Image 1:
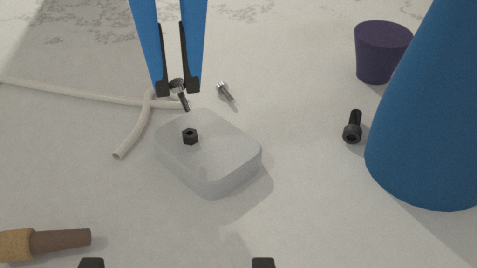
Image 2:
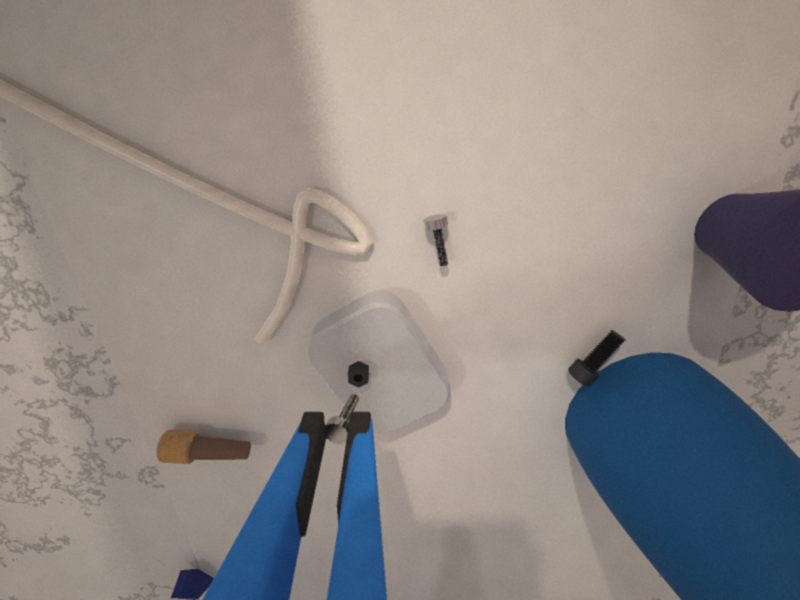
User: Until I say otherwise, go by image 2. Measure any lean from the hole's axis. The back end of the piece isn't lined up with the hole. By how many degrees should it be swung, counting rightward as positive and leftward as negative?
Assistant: +13°
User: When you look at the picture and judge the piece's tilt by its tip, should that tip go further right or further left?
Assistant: The tip should go further left.
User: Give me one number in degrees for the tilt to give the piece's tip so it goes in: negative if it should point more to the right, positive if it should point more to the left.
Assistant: +13°
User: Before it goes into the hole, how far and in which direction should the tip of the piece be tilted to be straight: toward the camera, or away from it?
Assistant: 2° away from the camera
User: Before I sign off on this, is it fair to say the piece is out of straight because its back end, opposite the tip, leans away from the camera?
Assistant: Yes
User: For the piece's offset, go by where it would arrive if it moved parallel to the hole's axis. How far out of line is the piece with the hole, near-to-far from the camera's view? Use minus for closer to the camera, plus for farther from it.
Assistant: -2.0 mm
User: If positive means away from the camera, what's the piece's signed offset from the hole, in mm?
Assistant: -2.0 mm
